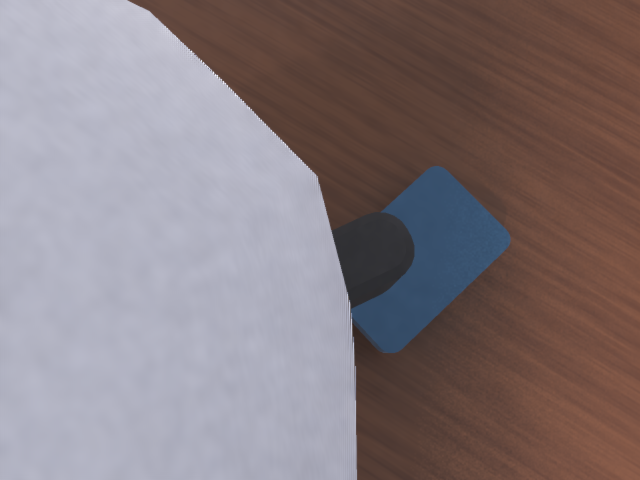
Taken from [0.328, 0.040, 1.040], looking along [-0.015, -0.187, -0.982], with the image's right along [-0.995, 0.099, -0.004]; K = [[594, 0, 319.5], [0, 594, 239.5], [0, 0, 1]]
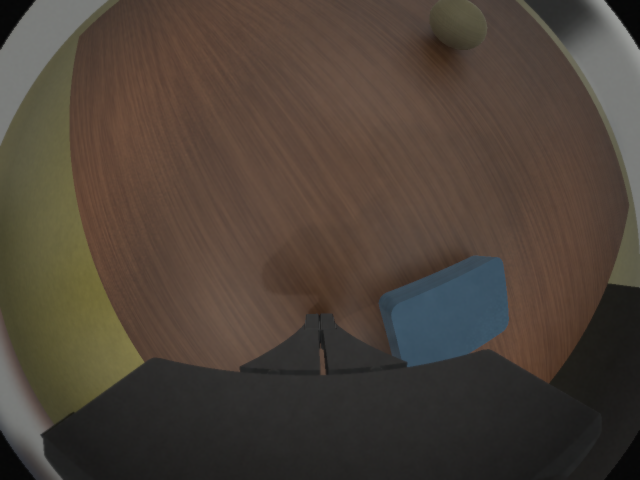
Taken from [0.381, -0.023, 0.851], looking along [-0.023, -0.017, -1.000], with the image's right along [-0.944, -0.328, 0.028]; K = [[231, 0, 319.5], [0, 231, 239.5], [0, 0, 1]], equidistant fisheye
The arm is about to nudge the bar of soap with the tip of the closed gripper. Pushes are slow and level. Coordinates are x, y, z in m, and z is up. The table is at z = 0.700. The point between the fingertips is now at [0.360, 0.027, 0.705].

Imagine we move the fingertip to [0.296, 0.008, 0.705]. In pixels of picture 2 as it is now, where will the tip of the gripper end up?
[414, 321]

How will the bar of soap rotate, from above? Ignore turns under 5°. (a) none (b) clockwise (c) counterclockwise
a
